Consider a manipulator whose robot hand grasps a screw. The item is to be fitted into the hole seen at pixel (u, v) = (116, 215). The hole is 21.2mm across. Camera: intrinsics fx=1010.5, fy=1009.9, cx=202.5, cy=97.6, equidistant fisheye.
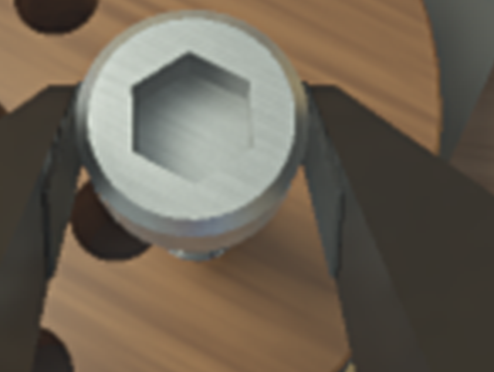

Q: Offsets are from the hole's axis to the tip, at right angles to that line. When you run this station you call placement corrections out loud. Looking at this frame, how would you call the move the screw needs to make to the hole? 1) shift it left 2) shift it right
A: 1
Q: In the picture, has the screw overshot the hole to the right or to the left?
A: It has overshot to the right.
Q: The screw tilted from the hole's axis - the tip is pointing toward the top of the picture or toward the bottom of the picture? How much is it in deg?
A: 5° up
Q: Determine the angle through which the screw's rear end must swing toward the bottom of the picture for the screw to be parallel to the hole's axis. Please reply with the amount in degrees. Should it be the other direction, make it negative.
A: -5
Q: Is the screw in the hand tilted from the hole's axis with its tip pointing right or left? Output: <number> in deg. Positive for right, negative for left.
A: 1
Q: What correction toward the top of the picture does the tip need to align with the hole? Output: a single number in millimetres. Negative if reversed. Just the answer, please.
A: 2.6
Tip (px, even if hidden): x=196, y=214
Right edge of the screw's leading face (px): x=239, y=214
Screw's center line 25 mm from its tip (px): x=195, y=193
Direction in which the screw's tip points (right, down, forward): [0.00, 0.27, 0.96]
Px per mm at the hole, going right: 4.5
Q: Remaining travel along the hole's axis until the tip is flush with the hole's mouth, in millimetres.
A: Unclear when looking along the axis: probably 3 to 26 mm. A side view would help.
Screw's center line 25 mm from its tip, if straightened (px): x=196, y=183
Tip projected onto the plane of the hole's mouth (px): x=196, y=227
